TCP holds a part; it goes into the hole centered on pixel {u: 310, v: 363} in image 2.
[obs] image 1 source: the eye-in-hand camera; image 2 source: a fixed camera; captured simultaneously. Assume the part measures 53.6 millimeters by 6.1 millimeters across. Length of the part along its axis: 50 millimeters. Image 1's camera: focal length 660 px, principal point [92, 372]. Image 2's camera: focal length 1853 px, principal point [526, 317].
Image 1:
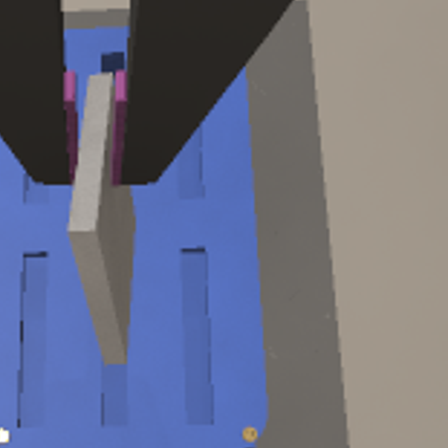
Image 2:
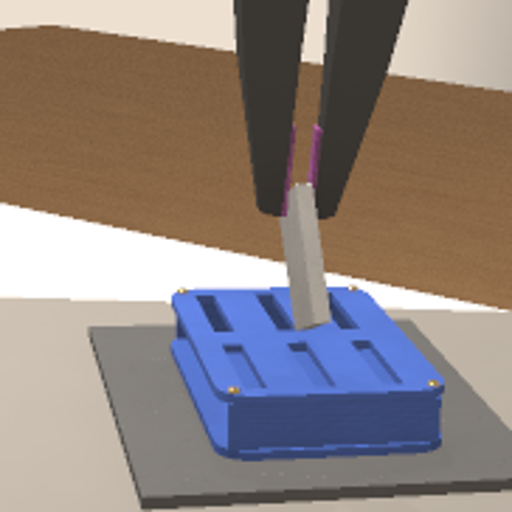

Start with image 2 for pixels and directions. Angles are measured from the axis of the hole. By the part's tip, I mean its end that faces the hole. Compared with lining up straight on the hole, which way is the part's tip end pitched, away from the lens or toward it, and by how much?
Toward the lens, 17.5°

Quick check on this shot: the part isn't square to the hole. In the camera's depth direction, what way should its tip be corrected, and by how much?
Away from the camera, 17.5°

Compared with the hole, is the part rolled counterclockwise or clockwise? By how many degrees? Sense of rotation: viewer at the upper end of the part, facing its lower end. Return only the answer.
clockwise, 2.3°

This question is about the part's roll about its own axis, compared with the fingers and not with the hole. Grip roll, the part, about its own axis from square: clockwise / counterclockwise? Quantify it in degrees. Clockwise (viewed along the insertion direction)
clockwise, 4.7°

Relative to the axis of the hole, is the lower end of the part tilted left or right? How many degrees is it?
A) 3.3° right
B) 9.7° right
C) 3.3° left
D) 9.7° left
B

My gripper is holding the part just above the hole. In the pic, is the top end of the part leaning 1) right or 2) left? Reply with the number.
2

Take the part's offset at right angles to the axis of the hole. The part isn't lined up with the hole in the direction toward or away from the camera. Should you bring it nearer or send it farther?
Nearer

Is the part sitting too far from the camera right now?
Yes
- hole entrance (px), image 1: [114, 335]
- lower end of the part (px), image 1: [121, 287]
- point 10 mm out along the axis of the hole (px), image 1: [112, 324]
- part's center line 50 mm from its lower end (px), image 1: [92, 144]
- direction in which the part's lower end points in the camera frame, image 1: [0.17, 0.54, 0.82]
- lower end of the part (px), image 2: [312, 326]
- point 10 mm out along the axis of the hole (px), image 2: [311, 337]
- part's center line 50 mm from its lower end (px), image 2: [294, 192]
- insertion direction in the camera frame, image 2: [-0.06, 0.96, 0.26]
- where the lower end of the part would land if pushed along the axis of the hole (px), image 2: [311, 354]
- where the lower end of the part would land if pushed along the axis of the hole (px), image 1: [122, 300]

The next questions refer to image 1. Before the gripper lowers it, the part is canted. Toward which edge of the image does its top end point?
Left

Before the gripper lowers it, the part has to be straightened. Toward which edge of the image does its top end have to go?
Right
